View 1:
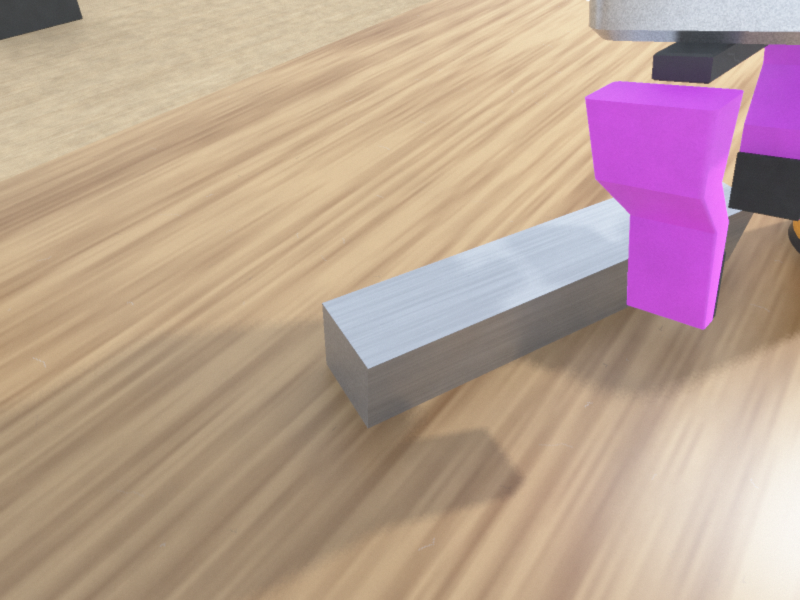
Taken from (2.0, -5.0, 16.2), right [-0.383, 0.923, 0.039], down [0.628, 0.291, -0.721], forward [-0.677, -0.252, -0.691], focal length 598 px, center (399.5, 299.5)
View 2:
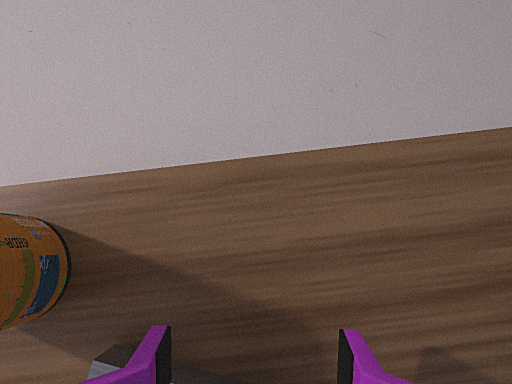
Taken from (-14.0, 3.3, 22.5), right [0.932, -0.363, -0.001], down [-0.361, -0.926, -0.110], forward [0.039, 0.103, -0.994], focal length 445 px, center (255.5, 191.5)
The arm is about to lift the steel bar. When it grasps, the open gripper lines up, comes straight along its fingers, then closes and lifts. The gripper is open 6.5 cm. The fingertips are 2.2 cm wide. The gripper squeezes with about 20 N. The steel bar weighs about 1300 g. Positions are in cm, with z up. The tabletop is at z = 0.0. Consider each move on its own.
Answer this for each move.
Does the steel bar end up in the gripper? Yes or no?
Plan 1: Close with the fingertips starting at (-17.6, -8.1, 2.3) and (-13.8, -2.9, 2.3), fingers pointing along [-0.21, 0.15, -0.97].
Yes
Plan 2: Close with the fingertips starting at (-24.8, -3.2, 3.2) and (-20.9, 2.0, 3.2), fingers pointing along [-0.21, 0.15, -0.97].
No
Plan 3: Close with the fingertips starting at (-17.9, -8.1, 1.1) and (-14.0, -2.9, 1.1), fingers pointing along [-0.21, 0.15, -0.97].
Yes
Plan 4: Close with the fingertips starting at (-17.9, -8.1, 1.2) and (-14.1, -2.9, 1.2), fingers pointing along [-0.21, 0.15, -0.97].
Yes
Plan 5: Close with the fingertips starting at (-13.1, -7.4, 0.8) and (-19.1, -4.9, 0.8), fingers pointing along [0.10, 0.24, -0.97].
No
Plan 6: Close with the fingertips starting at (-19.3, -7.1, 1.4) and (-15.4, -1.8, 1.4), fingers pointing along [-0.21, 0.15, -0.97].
Yes
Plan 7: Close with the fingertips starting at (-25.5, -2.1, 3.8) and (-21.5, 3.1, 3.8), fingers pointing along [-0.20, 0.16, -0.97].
No
